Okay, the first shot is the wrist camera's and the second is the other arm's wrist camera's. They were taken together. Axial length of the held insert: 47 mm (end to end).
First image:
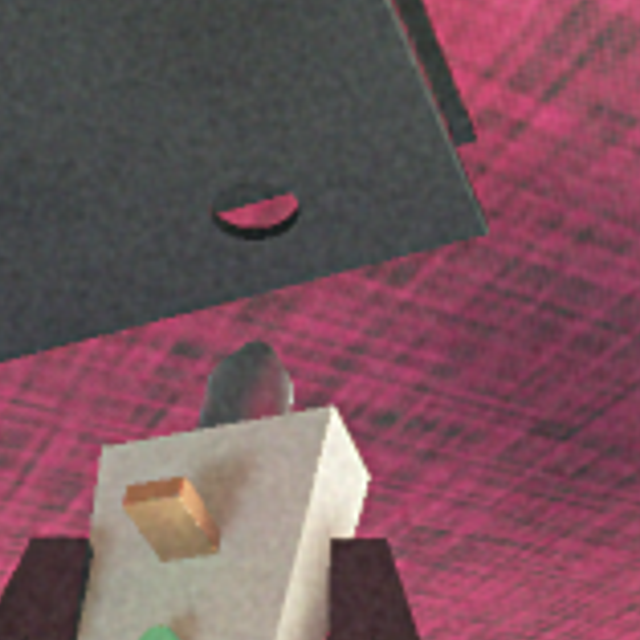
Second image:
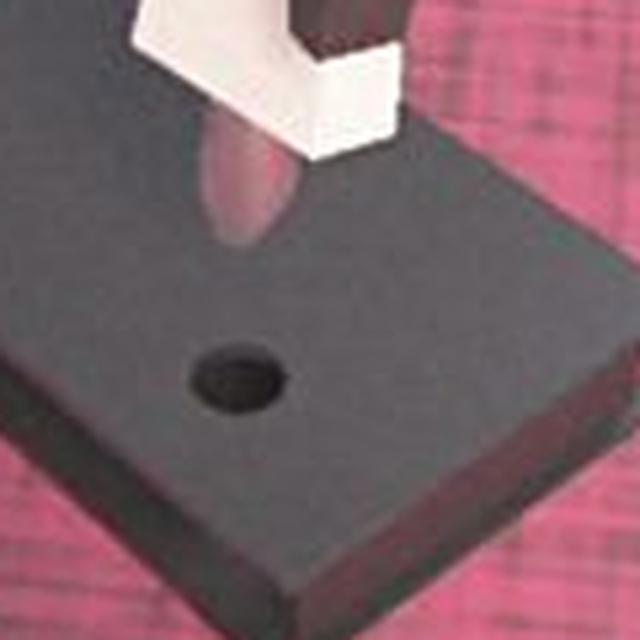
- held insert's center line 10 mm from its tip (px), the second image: (253, 129)
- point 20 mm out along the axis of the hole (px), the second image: (238, 212)
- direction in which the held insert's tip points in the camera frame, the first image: [0.08, -0.71, 0.70]
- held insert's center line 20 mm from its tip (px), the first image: (224, 517)
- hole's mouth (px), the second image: (238, 378)
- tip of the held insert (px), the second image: (236, 236)
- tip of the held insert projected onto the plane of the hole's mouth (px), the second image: (236, 379)
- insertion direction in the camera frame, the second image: [-0.01, 0.59, 0.81]
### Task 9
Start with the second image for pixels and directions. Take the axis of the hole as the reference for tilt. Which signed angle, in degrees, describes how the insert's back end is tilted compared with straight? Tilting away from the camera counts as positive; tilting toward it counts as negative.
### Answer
+12°
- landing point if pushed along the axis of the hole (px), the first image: (255, 212)
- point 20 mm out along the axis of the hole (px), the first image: (257, 375)
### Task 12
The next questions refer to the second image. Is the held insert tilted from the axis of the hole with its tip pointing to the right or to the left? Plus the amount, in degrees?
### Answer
8° left
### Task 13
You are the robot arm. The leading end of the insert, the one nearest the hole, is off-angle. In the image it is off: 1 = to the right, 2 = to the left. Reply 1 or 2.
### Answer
2
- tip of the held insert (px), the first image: (257, 354)
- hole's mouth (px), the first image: (254, 211)
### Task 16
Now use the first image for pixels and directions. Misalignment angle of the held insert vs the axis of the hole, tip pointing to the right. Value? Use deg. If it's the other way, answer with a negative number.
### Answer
+9
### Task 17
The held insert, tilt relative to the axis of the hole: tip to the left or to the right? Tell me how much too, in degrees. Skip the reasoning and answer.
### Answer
9° right
